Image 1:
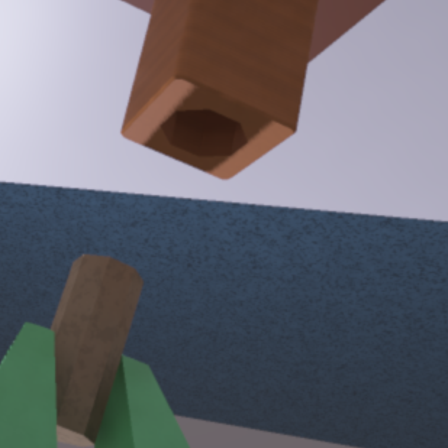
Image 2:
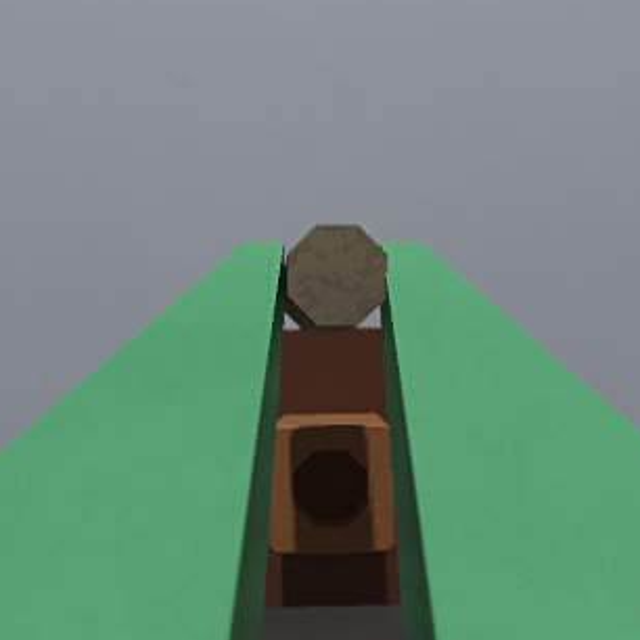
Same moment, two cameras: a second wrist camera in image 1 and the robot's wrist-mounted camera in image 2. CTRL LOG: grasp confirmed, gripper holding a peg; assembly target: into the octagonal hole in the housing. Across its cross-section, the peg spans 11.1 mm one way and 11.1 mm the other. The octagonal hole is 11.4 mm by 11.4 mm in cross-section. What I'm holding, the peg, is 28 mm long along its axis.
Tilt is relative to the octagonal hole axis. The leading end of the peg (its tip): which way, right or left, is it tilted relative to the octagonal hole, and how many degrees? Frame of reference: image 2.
Left, 4°
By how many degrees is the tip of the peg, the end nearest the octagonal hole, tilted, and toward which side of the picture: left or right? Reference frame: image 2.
4° to the left
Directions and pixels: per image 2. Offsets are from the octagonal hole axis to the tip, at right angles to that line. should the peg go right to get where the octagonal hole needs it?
yes
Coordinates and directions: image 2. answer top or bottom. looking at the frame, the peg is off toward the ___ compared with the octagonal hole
top
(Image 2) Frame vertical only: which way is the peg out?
Toward the top
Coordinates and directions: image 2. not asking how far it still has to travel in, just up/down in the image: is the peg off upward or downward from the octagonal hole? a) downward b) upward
b
